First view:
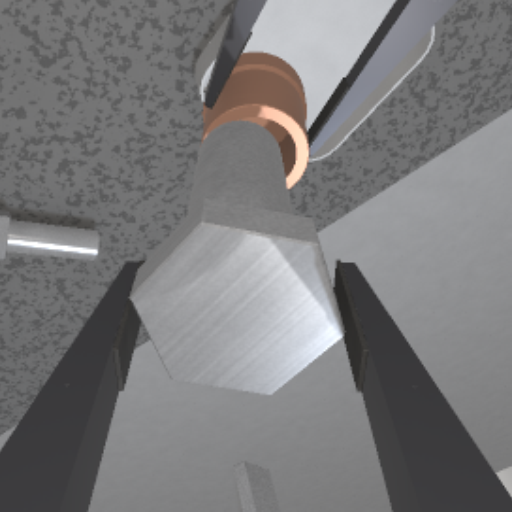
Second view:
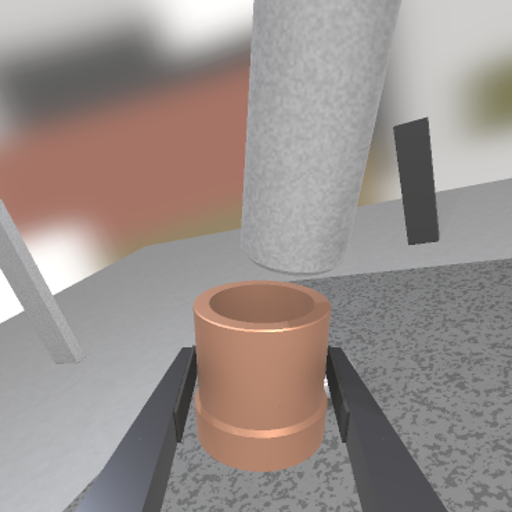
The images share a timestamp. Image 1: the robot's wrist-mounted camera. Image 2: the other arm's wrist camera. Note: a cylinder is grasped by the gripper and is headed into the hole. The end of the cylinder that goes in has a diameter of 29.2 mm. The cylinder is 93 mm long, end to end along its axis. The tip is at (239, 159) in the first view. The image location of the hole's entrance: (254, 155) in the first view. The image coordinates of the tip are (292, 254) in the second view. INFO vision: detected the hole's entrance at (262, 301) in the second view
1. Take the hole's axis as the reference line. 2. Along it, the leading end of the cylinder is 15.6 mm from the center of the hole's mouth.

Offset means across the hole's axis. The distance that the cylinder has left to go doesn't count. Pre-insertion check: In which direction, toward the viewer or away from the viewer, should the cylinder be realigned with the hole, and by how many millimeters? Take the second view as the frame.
Away from the viewer, 3.7 mm
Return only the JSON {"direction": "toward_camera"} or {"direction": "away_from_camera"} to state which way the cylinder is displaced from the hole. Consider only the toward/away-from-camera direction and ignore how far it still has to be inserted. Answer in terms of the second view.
{"direction": "toward_camera"}
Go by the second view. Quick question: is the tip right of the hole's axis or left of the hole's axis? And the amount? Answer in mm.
Right, 8.4 mm
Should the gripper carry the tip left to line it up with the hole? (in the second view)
Yes
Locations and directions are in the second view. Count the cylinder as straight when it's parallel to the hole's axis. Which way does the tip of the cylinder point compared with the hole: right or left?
Left
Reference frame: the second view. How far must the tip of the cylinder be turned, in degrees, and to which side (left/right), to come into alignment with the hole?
4 degrees, right
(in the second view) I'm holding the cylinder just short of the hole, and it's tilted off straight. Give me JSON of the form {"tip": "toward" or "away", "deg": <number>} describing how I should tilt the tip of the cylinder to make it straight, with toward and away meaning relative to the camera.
{"tip": "toward", "deg": 10}
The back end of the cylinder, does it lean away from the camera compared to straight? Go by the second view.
No
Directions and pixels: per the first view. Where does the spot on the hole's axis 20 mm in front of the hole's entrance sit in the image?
(254, 184)
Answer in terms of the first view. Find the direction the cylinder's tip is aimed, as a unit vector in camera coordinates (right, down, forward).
[0.01, -0.49, 0.87]
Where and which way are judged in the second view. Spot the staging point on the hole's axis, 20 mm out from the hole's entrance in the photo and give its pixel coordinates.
(262, 235)
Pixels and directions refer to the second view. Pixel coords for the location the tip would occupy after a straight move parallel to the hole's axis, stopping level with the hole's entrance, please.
(289, 306)
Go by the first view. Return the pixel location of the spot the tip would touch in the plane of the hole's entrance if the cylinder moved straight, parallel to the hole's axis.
(240, 138)
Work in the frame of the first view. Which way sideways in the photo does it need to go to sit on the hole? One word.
right
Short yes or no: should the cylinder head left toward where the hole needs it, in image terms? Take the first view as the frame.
No
